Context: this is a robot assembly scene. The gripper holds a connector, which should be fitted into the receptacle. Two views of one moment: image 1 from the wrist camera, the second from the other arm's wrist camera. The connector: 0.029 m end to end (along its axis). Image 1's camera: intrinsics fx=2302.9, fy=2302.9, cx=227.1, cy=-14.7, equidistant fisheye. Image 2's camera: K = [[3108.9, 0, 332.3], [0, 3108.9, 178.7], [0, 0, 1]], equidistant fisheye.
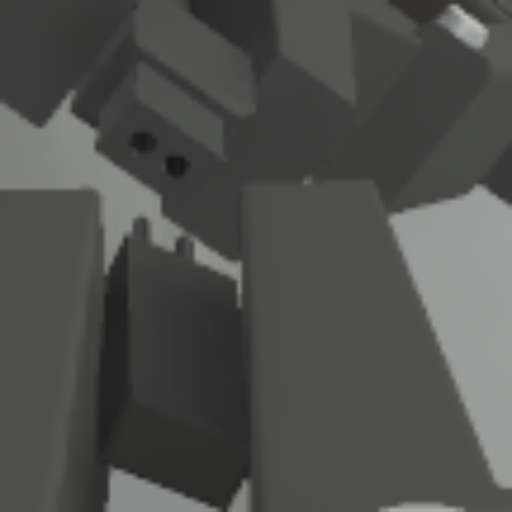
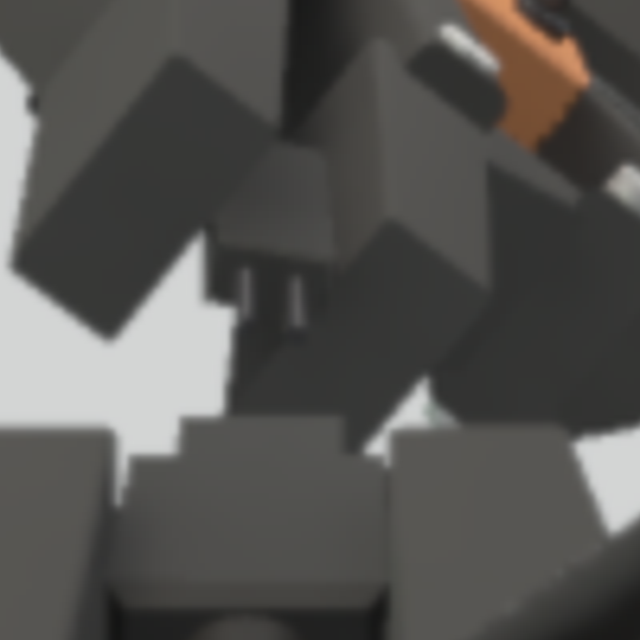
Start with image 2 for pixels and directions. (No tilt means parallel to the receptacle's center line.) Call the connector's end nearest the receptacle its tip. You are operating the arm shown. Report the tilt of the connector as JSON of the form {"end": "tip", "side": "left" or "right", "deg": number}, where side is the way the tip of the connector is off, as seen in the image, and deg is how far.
{"end": "tip", "side": "right", "deg": 2}
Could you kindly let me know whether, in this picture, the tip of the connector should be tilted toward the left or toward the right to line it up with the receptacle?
The tip should be tilted toward the left.
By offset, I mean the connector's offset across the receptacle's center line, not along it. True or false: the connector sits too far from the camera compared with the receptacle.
False
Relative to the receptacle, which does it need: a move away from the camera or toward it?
away
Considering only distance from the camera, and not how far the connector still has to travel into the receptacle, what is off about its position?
It is too close to the camera
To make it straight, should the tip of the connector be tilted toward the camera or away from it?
The tip should be tilted 2° toward the camera.
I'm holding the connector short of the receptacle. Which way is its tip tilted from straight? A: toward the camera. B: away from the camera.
B
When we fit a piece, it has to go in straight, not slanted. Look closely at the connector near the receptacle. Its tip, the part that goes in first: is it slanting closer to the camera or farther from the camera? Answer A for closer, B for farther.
B
